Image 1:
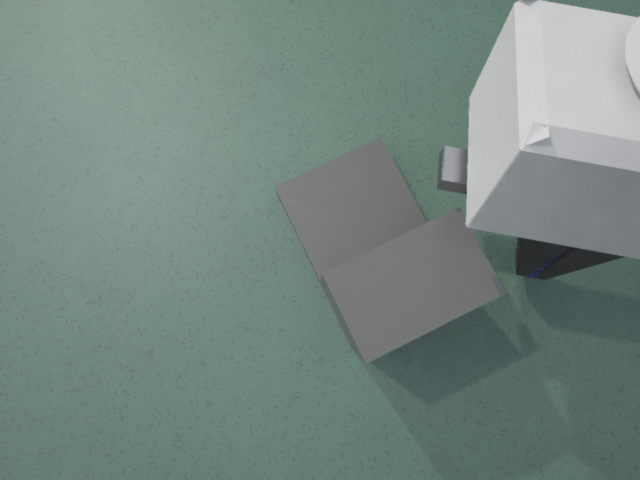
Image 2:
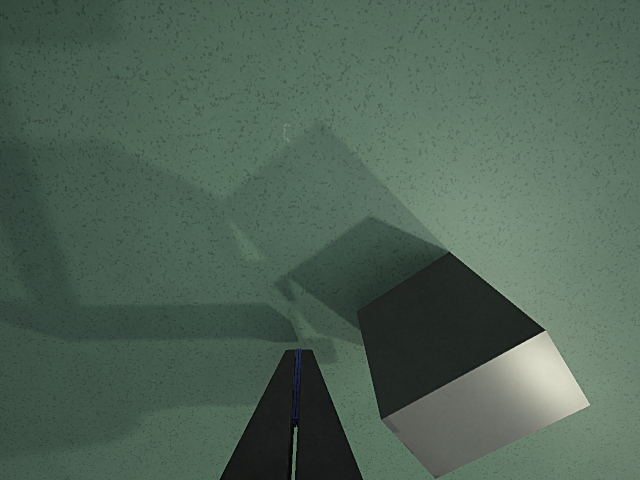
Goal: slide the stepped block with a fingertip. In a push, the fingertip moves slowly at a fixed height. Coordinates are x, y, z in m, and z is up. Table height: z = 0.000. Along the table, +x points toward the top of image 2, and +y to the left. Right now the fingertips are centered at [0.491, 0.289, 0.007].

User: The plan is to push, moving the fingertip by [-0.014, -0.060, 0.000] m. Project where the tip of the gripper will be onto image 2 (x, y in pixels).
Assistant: [426, 377]

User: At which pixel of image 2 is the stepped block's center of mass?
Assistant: [450, 353]

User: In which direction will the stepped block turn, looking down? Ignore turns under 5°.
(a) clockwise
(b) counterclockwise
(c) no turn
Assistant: b

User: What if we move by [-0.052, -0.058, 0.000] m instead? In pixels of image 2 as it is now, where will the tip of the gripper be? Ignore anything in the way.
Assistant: [414, 436]
